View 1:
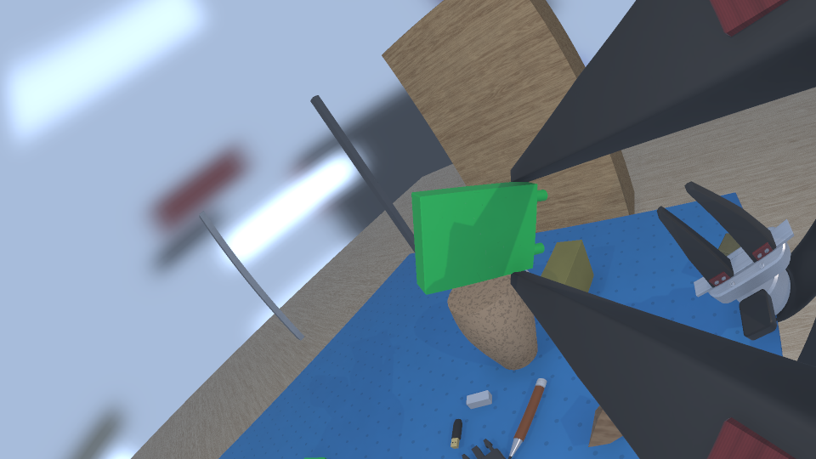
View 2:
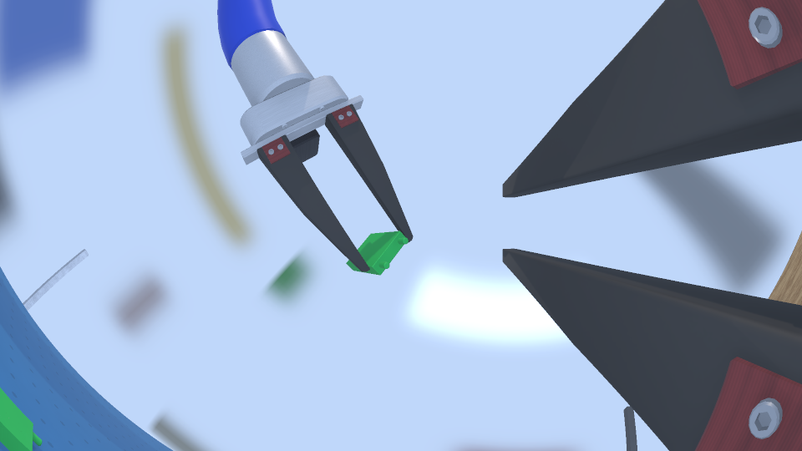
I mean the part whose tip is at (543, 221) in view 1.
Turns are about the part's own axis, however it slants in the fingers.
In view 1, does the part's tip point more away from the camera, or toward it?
Away
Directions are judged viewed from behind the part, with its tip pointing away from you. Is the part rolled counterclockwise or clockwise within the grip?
Clockwise
